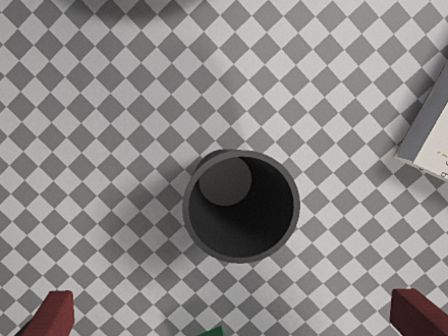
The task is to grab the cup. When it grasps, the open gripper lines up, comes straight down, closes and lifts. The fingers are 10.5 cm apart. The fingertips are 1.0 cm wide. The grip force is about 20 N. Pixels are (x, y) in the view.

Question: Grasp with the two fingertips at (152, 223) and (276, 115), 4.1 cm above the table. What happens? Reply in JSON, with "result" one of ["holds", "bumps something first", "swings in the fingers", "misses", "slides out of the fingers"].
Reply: {"result": "holds"}
